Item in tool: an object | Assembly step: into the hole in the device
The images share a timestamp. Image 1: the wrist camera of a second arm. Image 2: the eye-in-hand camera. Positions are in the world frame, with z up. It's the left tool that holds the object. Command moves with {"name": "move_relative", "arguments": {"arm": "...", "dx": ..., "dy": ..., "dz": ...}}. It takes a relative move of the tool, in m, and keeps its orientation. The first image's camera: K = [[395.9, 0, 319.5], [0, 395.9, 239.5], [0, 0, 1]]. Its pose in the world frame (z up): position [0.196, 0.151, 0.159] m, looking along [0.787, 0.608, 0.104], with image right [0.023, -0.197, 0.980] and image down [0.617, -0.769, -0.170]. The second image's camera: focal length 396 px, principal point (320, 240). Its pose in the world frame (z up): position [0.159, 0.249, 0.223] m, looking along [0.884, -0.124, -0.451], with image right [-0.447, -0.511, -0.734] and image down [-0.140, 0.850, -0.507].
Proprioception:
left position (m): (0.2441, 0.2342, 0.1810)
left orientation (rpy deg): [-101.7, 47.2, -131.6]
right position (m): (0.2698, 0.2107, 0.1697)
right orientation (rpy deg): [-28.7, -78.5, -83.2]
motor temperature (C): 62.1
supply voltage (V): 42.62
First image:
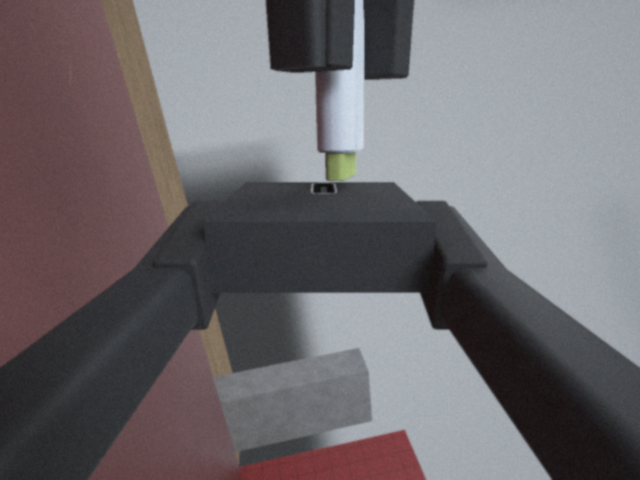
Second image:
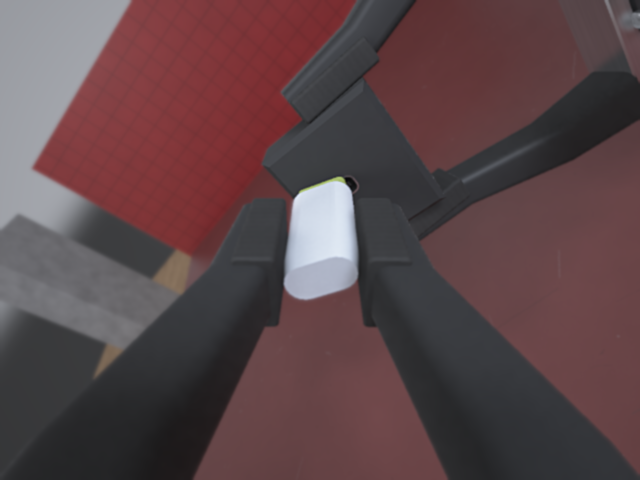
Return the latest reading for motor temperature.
62.1 C
